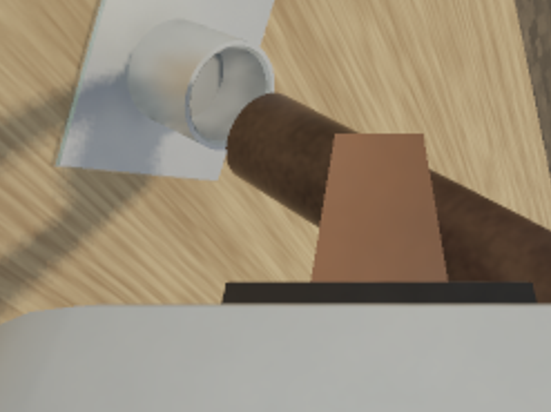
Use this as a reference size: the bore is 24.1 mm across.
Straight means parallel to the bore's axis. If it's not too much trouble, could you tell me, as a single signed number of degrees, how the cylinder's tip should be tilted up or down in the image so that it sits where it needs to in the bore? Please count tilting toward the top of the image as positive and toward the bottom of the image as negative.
-4°
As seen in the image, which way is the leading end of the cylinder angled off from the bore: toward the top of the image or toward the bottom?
top
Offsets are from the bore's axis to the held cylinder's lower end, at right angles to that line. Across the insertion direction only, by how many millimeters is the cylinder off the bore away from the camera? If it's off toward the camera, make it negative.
-5.8 mm
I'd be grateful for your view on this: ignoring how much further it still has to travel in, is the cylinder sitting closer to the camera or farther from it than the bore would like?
closer
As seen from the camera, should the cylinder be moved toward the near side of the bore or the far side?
far
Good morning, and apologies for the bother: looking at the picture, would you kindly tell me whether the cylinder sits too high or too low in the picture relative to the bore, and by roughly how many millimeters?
Too low, by 5.8 mm
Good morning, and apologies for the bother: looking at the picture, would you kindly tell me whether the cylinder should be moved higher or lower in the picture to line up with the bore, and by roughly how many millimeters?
Higher, by 5.8 mm
